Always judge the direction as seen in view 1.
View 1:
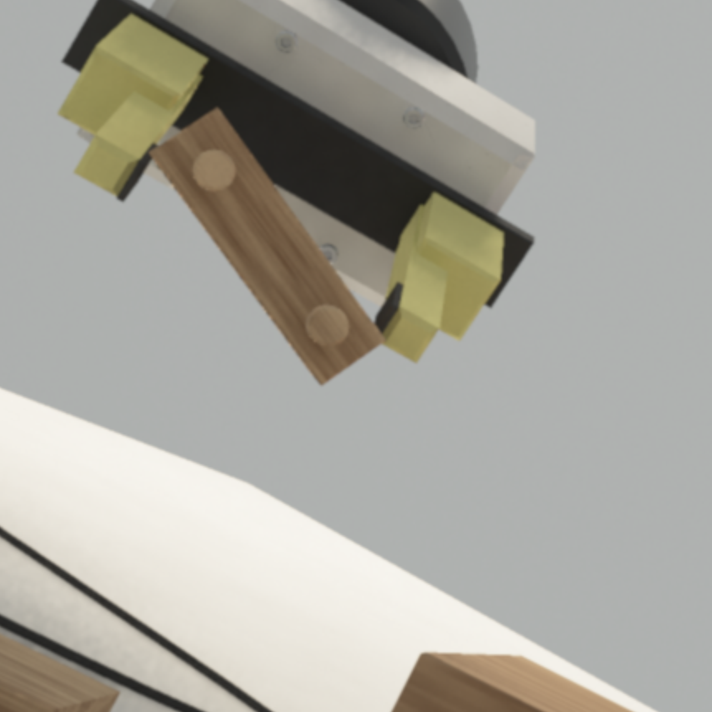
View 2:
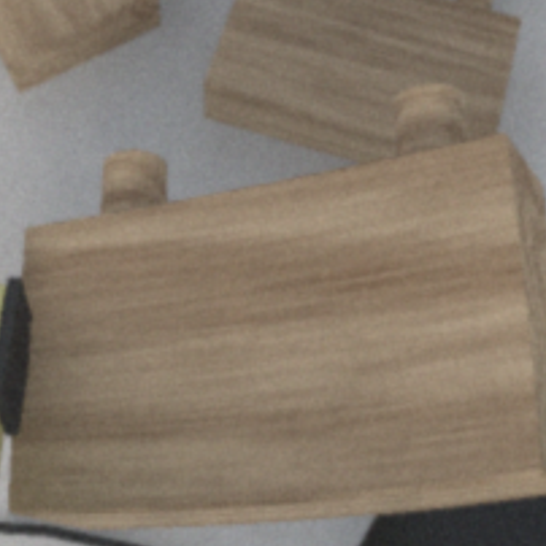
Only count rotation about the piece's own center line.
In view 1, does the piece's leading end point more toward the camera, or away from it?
toward

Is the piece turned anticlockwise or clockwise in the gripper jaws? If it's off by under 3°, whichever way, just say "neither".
clockwise
